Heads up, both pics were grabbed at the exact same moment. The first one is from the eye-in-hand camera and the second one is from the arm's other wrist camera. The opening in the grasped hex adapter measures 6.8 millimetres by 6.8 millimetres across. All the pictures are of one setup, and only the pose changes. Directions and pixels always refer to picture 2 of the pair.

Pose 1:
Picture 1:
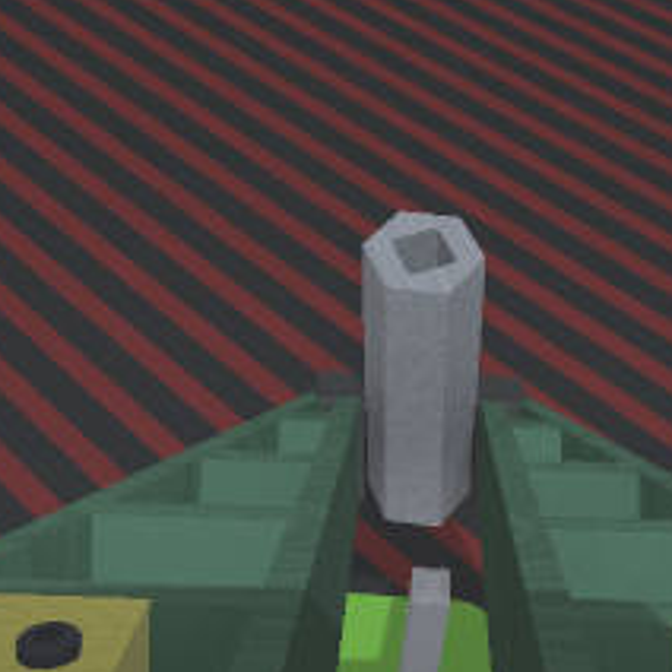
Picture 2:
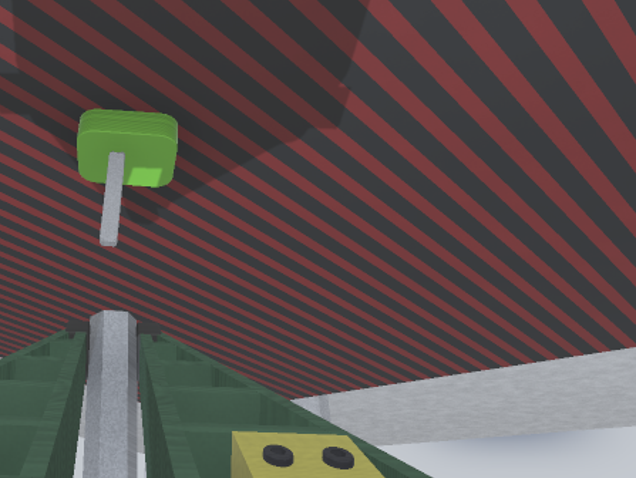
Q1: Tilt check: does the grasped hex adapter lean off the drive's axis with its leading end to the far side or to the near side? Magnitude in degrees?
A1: 0°
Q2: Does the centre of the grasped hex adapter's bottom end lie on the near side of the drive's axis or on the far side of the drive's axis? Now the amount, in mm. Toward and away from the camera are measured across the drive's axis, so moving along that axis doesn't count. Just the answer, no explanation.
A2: Near side, 2.1 mm
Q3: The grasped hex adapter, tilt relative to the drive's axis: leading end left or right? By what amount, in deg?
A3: Left, 4°
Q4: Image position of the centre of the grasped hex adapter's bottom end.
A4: (113, 318)
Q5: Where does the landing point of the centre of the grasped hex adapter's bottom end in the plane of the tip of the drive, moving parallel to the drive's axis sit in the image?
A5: (120, 242)
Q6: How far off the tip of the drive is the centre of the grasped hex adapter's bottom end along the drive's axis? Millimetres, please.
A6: 29.1 mm

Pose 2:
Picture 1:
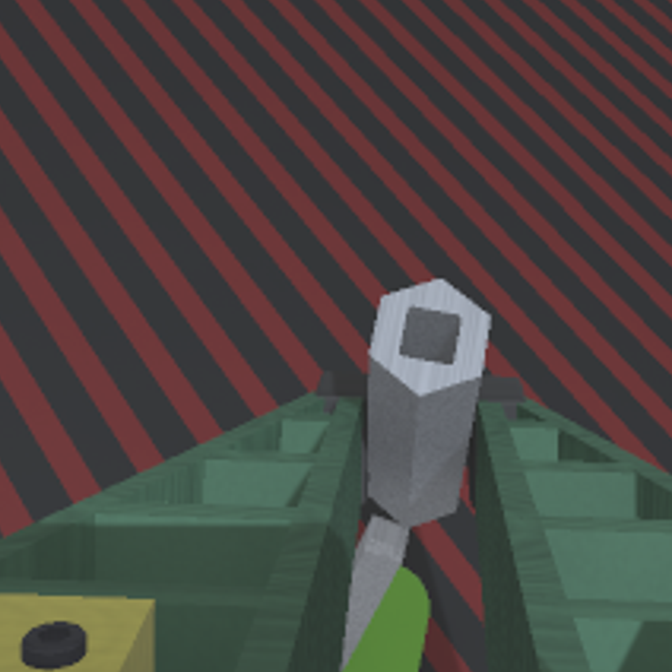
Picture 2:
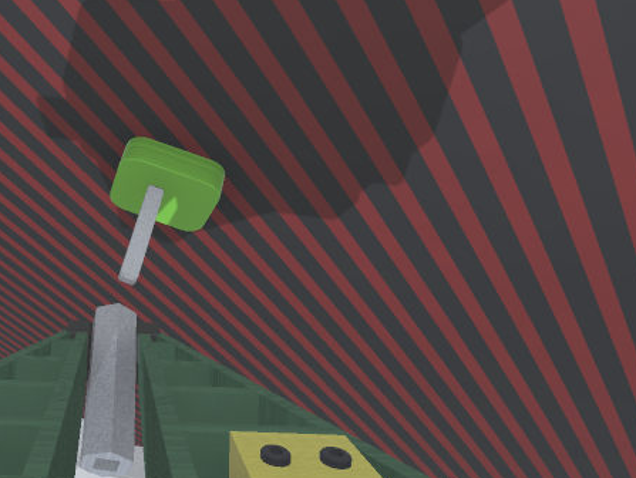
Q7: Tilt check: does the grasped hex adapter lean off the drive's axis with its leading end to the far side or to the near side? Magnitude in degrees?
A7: Far side, 15°
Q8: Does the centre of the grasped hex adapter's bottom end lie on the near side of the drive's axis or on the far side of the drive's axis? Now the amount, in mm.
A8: Far side, 2.0 mm
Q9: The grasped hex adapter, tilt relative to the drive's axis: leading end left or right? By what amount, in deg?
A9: Left, 12°
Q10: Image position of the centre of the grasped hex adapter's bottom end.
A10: (114, 316)
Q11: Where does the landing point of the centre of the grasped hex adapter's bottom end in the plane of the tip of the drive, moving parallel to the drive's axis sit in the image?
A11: (125, 283)
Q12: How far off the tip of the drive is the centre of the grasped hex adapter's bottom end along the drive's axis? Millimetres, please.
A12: 13.3 mm

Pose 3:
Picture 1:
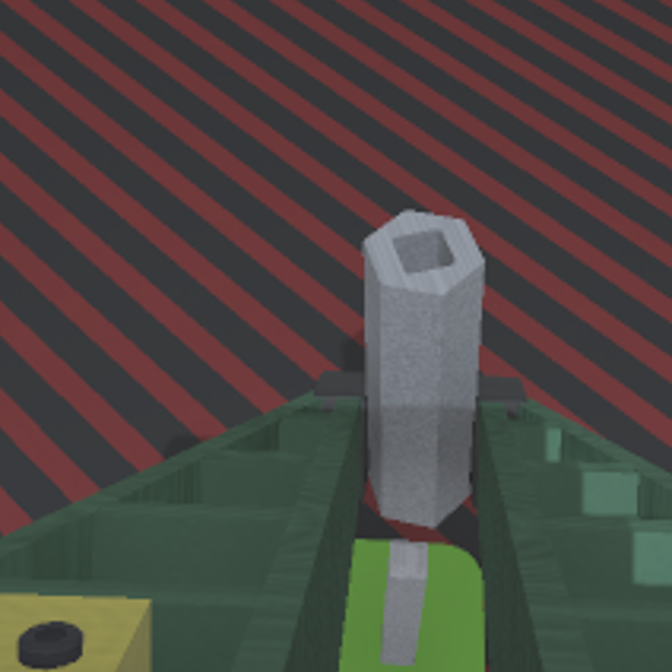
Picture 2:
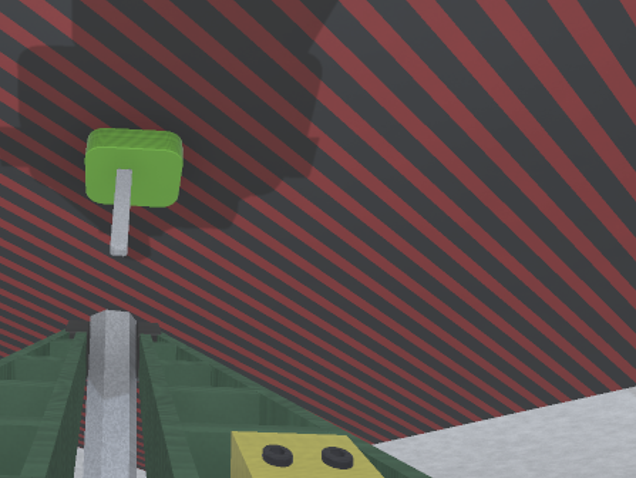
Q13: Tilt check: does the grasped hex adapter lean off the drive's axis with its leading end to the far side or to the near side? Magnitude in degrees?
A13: Near side, 8°
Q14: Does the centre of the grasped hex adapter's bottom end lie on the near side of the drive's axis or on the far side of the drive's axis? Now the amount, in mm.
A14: Near side, 1.4 mm
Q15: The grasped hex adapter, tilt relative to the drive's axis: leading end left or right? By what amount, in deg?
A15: Left, 3°
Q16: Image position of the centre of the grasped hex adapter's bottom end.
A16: (113, 318)
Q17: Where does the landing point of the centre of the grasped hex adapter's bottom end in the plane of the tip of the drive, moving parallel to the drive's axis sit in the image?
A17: (118, 250)
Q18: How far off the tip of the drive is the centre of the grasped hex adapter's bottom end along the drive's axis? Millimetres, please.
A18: 28.0 mm

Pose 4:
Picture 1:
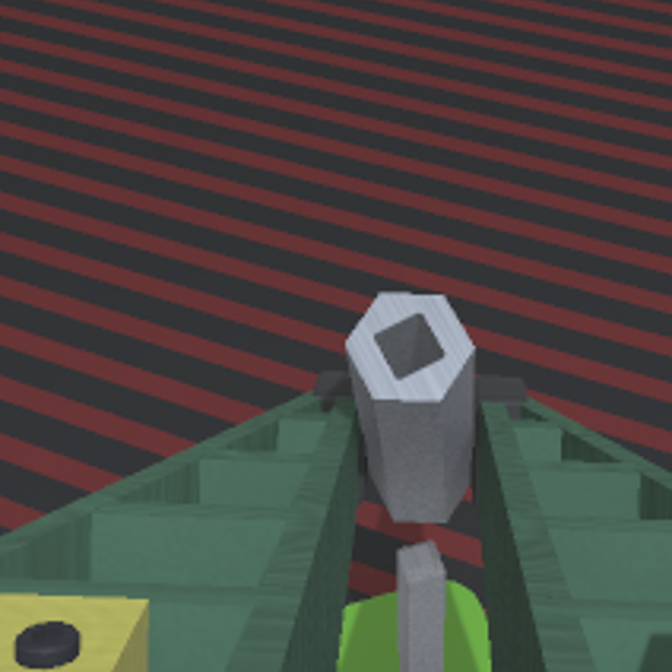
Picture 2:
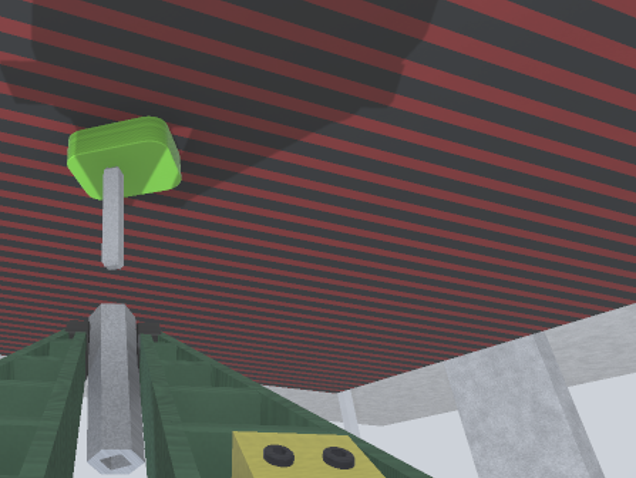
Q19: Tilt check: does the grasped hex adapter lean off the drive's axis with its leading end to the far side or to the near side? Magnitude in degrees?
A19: Far side, 20°
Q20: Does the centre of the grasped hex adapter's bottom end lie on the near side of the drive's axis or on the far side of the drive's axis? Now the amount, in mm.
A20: Far side, 1.9 mm
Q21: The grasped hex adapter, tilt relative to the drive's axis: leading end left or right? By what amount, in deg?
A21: Left, 2°
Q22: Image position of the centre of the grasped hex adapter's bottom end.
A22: (112, 316)
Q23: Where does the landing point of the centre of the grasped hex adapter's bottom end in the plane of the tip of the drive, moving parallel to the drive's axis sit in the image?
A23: (112, 269)
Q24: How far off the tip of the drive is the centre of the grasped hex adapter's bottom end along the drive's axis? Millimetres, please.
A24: 17.3 mm

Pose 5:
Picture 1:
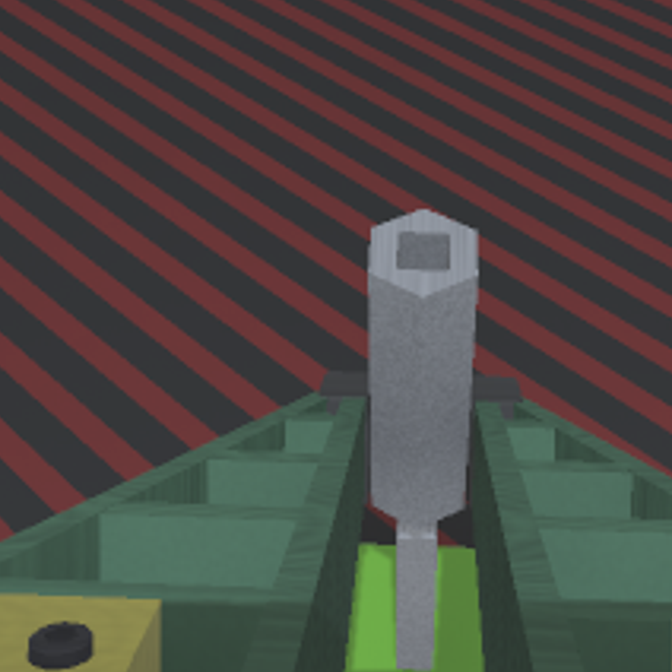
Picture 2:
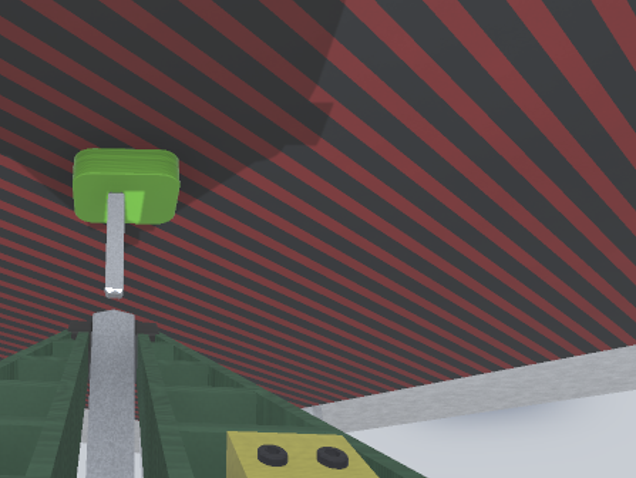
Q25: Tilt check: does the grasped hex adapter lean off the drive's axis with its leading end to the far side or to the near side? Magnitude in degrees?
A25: 0°
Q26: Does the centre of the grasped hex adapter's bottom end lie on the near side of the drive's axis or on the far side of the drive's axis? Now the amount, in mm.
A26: 0.0 mm
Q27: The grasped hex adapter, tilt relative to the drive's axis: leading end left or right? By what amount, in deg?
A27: 0°
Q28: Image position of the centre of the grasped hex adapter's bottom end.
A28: (113, 318)
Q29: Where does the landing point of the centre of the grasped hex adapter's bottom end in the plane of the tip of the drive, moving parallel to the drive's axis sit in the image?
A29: (114, 296)
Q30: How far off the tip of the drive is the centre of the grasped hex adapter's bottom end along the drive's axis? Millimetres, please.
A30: 7.9 mm
